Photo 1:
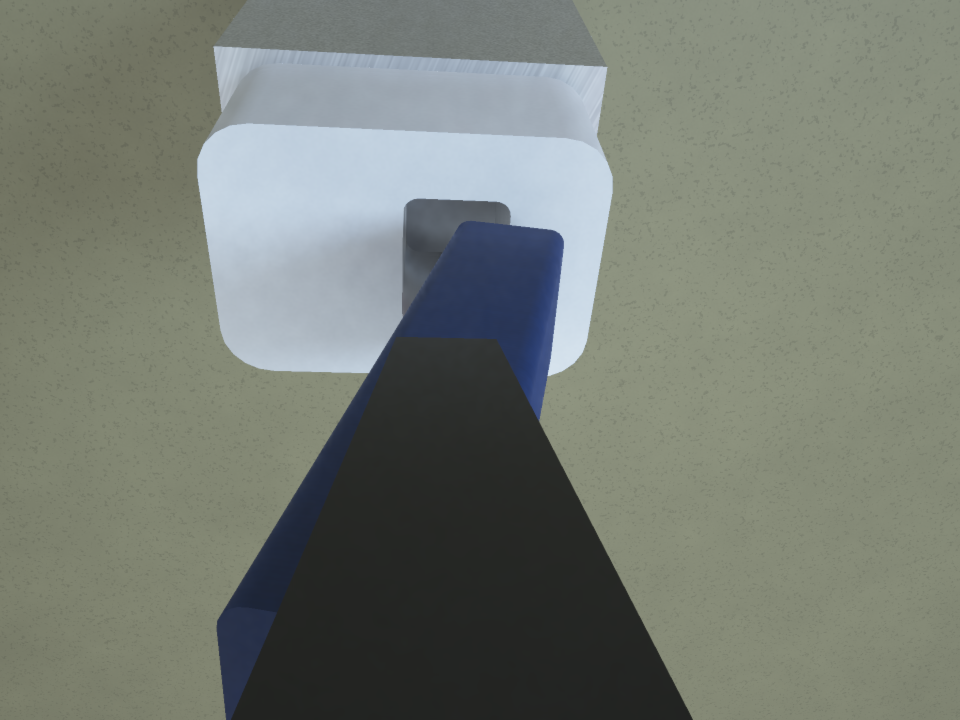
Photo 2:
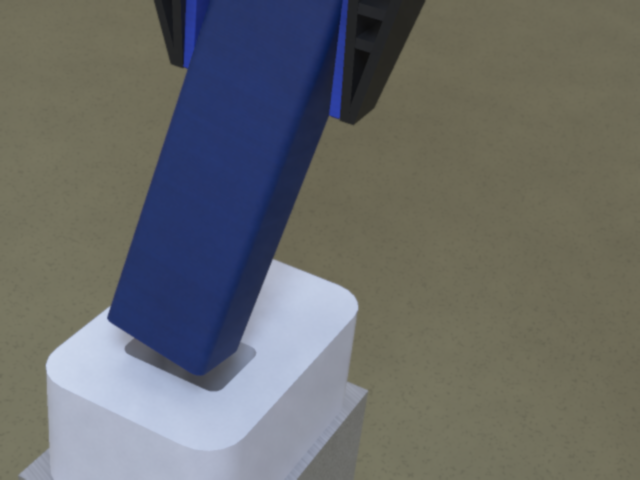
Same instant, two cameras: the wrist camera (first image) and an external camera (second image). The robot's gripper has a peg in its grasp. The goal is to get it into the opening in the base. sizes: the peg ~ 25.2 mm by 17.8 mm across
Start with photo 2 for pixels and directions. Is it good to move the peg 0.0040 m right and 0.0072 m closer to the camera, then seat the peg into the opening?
No. That move goes the wrong way. Tilt the peg's rear end 15° left and 5° closer to the camera, pivoting on its tip. Move the peg 0.0040 m right and 0.0072 m farther from the camera. Then guide it straight in.
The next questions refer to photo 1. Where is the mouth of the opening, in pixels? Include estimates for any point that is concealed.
[454, 266]
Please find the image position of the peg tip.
[504, 297]
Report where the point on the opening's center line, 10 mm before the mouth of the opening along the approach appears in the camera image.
[455, 296]
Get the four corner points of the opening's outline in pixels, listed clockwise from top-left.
[403, 197], [512, 202], [500, 327], [401, 324]
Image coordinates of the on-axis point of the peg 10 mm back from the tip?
[496, 320]
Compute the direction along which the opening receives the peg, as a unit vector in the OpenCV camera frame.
[-0.04, -0.60, 0.80]
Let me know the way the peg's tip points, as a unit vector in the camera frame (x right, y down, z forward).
[0.16, -0.44, 0.89]
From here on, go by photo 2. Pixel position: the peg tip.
[173, 333]
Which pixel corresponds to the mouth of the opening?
[190, 350]
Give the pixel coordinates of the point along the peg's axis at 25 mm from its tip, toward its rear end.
[208, 235]
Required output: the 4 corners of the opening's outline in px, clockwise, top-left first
[119, 350], [167, 310], [260, 350], [216, 394]
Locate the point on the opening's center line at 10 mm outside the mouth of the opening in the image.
[192, 315]
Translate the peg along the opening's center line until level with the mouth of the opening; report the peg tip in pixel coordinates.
[171, 370]
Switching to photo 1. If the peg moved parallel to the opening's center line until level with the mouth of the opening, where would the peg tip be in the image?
[500, 265]
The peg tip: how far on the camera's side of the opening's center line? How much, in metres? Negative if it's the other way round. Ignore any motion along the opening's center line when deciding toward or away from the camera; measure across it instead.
-0.0006
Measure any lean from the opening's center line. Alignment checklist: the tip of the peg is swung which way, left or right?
right
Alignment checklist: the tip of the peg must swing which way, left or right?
left
